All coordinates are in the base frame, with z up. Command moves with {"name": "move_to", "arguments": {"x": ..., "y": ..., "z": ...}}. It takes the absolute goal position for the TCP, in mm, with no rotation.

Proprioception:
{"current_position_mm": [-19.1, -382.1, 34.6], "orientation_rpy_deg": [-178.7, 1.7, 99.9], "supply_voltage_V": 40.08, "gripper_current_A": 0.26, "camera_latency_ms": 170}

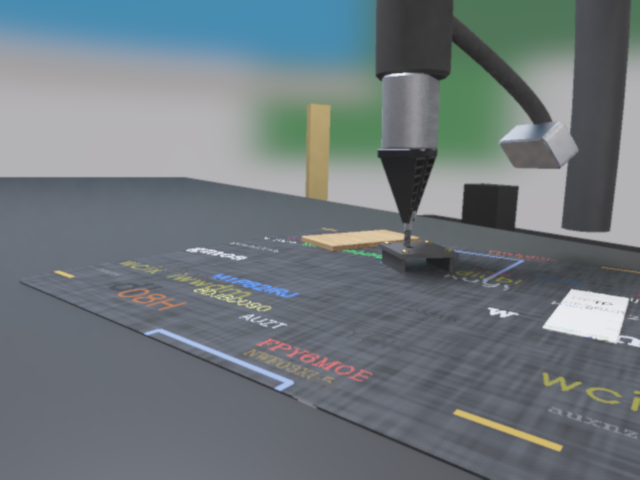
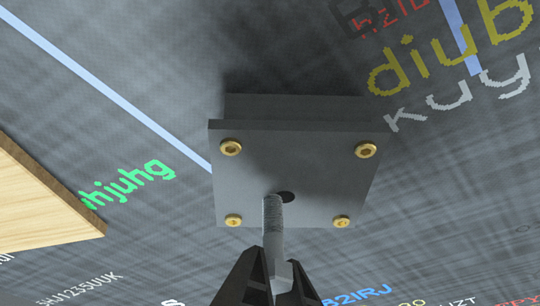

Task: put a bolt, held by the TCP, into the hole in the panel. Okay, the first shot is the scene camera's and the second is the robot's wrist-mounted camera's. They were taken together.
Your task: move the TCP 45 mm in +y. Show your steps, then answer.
Now at [-19.1, -382.1, 34.6]
Move by [0.0, 45.0, 0.0]
x: -19.1 + 0.0 = -19.1
y: -382.1 + 45.0 = -337.1
z: 34.6 + 0.0 = 34.6
Answer: {"name": "move_to", "arguments": {"x": -19.1, "y": -337.1, "z": 34.6}}
